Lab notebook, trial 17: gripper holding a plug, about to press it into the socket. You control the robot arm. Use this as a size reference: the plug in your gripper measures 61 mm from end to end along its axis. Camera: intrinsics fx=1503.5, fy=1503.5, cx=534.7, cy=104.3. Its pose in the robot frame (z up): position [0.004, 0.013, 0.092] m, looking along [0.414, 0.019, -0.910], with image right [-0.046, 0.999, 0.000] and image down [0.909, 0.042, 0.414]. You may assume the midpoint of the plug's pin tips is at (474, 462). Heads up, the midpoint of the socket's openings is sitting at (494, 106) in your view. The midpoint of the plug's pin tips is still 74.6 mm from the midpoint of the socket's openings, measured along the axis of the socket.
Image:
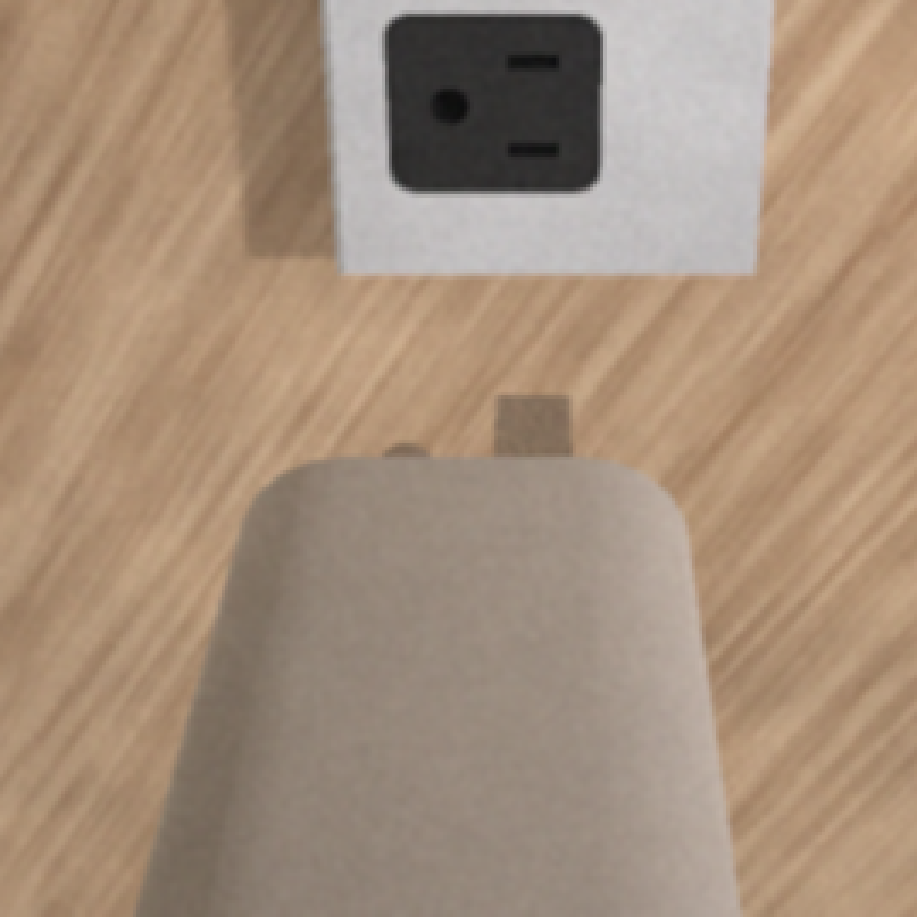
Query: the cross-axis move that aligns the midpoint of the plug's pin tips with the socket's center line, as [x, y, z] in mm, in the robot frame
[0.0, -0.1, 0.0]

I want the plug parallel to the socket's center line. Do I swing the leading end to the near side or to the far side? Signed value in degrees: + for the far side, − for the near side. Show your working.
Leading end at (474, 462)
30 mm back along its center line: (458, 730)
If it were straight, that would be at (458, 736)
The difference has a component of 6.1 px to the near side
At about 10.7 px/mm, that's 6.1 / 10.7 = 0.6 mm
Its rear end leans asin(0.6 / 30) = 1° that way, so its leading end points to the far side
Answer: -1

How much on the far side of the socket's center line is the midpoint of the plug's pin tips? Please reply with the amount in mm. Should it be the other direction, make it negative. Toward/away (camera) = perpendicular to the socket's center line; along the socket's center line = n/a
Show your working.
Leading end at (474, 462), socket at (494, 106)
Gap along the axis ≈ 74.6 mm
Pushed straight in, it lands at (495, 106)
Its miss has a component of 0.1 px to the near side
Scale that way ≈ 6.87 px/mm
Offset = 0.1 / 6.87 = 0.0 mm
Answer: 0.0

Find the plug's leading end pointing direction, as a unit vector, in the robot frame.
[0.02, 0.00, -1.00]

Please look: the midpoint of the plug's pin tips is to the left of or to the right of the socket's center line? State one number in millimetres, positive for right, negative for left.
0.1
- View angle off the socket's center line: 25°
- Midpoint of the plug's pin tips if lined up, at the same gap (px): (472, 462)
